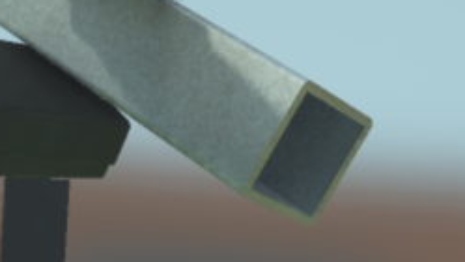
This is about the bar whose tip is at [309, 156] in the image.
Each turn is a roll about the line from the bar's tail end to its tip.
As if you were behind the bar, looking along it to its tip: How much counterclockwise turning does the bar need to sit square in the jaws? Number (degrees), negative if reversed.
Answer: -14
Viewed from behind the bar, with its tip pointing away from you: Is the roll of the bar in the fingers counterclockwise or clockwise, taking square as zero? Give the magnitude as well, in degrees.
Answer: counterclockwise, 14°
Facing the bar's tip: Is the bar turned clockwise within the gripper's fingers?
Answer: yes
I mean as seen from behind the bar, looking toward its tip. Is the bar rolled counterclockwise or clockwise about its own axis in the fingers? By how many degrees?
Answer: counterclockwise, 14°
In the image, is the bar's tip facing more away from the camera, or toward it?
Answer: toward
